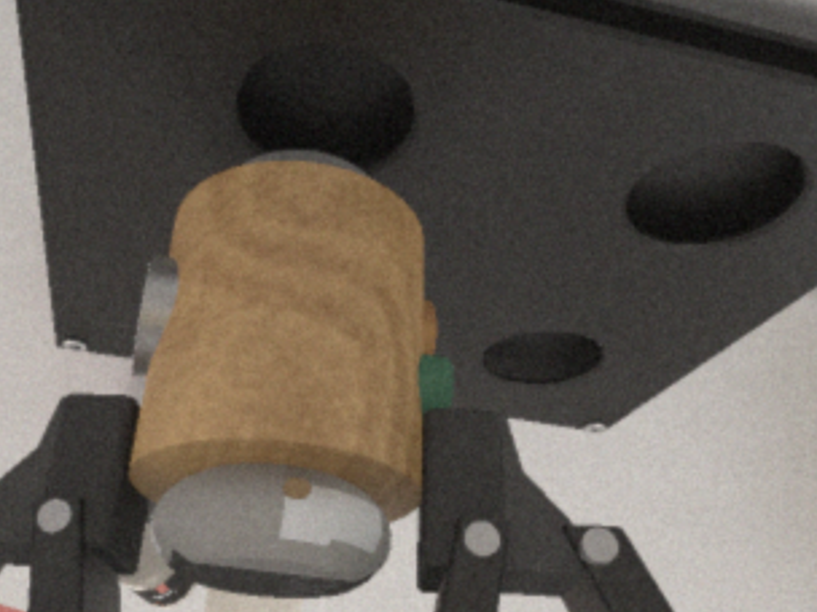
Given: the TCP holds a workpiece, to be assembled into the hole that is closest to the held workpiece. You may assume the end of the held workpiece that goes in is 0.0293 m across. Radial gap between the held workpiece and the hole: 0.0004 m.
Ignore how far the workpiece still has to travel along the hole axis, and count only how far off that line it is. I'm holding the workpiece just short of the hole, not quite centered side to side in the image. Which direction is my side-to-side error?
Leftward.
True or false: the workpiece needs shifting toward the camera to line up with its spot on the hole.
True
